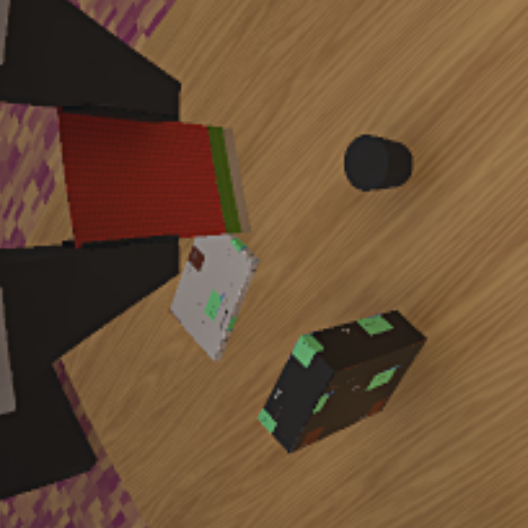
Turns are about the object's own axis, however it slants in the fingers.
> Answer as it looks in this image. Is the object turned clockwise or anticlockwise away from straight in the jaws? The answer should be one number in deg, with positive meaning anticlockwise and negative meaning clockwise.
14
